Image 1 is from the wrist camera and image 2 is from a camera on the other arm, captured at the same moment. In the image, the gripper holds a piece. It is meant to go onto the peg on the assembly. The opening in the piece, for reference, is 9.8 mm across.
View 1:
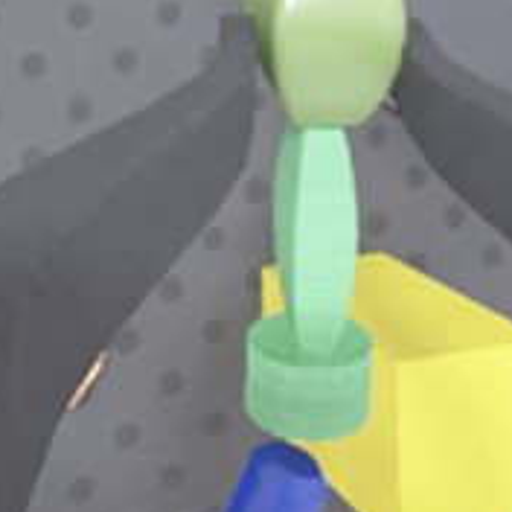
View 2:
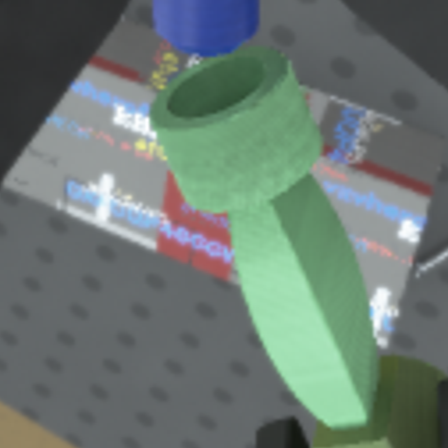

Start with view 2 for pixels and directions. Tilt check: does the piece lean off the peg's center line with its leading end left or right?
Left
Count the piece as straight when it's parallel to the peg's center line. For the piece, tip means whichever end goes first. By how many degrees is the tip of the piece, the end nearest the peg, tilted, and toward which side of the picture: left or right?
22° to the left
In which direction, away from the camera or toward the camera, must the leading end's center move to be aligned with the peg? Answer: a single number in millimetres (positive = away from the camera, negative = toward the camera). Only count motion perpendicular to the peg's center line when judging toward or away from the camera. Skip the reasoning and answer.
-1.4
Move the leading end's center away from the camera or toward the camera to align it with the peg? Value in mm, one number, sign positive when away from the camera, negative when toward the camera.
-1.4
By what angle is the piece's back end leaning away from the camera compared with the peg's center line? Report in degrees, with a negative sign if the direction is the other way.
-2
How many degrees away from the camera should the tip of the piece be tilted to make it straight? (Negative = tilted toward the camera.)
-2°
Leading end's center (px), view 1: (308, 408)
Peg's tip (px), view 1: (296, 459)
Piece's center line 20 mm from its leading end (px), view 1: (313, 235)
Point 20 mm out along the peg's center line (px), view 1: (370, 301)
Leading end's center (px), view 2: (217, 86)
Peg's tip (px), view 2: (206, 40)
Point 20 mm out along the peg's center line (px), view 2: (208, 240)
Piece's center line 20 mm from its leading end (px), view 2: (300, 273)
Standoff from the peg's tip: 5.2 mm
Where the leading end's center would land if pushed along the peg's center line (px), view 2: (216, 33)
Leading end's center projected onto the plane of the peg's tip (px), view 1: (289, 449)
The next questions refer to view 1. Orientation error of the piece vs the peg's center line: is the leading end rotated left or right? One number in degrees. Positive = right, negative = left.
21
